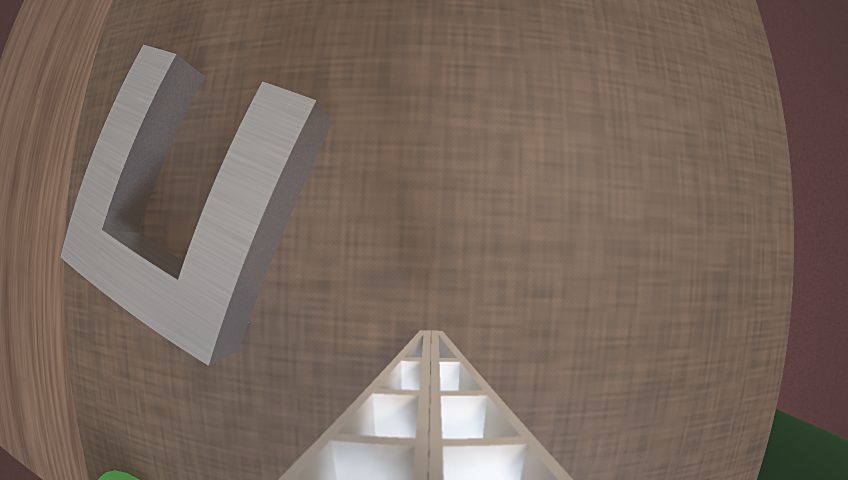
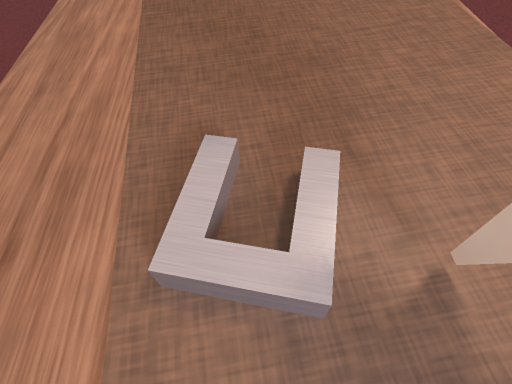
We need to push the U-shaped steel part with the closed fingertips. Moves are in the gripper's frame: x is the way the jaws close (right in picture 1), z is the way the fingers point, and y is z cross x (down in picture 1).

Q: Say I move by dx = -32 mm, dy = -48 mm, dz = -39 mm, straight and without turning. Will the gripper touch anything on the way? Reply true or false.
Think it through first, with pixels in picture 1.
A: Path of the gripper's tip: (430, 340) to (297, 220)
Height above the table: 15 mm to 63 mm
Nothing is in the way.
Answer: false

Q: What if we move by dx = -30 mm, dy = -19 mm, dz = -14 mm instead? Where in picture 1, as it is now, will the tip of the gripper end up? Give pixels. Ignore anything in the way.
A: (333, 298)

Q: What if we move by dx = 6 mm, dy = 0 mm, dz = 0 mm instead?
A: (448, 340)

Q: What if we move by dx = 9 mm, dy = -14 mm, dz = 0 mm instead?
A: (458, 303)
